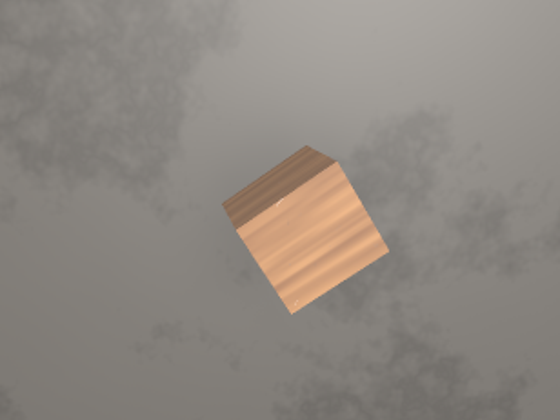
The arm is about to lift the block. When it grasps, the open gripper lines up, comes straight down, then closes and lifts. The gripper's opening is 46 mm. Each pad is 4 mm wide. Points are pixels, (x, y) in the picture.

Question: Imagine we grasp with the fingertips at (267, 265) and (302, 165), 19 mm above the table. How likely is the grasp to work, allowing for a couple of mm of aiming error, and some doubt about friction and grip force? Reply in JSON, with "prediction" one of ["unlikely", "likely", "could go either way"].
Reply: {"prediction": "unlikely"}
